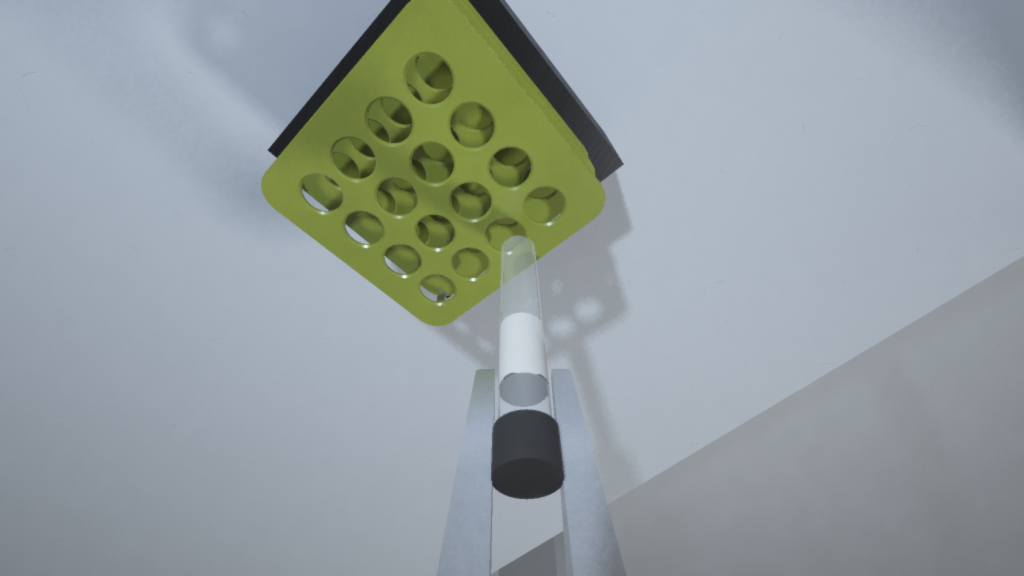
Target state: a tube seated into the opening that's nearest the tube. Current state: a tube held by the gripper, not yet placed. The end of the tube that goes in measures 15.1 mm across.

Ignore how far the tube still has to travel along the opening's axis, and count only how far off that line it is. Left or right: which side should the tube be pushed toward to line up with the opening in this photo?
left
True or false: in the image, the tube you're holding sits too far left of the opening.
False
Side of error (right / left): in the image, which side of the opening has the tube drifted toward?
Right
